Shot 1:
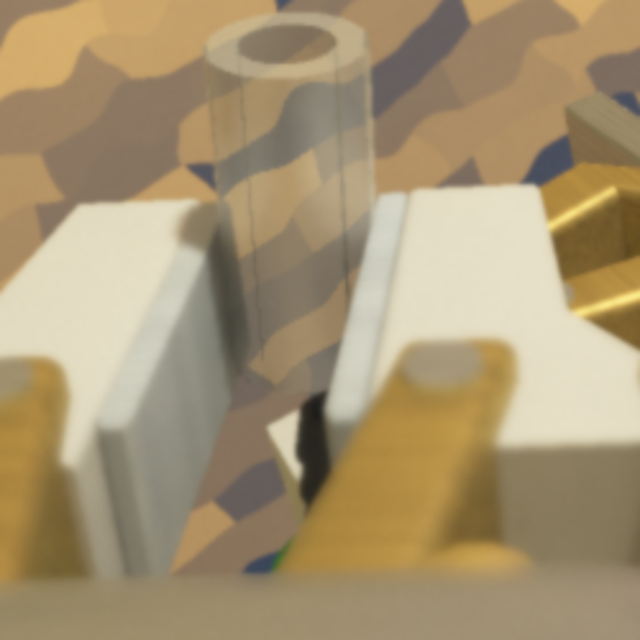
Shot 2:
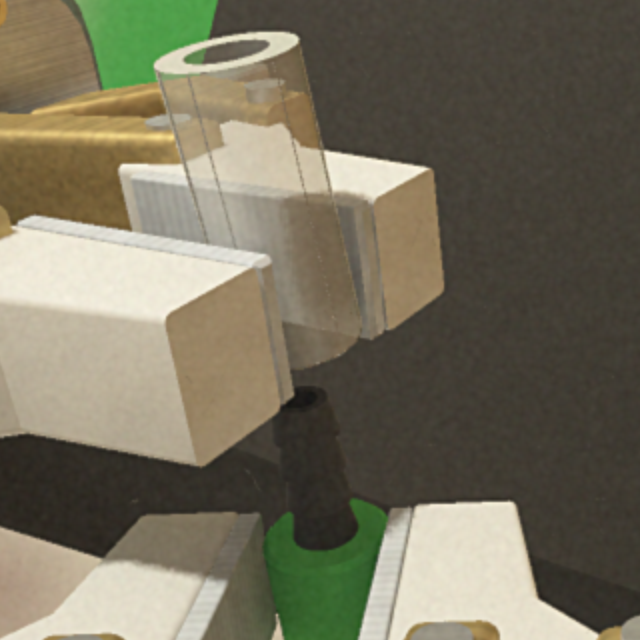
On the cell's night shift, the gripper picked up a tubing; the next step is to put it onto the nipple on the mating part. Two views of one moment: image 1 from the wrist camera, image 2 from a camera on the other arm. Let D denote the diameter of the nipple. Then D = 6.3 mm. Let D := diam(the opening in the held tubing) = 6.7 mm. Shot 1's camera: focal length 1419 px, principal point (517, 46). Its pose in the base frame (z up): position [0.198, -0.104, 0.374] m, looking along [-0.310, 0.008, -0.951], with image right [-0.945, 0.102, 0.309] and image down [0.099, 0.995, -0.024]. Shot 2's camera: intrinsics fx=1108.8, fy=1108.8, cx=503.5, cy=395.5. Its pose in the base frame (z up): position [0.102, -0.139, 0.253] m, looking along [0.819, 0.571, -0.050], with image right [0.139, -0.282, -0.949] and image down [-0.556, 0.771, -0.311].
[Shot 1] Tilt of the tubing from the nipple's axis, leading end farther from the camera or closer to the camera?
farther
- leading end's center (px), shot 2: (301, 340)
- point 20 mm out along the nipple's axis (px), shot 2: (257, 185)
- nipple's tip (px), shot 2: (299, 399)
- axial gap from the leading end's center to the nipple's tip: 0.0053 m
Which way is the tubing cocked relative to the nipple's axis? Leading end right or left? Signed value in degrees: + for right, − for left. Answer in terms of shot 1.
-2
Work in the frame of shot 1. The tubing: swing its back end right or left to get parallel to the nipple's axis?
left
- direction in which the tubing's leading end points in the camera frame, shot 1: [-0.01, 0.91, 0.41]
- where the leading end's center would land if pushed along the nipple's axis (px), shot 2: (311, 392)
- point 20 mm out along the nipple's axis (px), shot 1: (305, 177)
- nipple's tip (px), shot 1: (331, 409)
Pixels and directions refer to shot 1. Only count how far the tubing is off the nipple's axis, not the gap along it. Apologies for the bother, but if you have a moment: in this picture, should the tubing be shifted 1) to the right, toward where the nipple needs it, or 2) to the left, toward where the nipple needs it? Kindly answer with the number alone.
1
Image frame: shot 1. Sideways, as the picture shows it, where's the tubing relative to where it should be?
Too far left
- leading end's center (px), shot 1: (306, 350)
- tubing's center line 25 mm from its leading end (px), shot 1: (287, 48)
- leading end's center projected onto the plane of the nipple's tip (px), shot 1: (313, 408)
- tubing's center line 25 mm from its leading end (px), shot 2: (227, 56)
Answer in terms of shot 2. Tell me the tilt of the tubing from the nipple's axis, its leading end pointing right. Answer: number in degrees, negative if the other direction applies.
3
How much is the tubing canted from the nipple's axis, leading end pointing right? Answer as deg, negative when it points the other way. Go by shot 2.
3
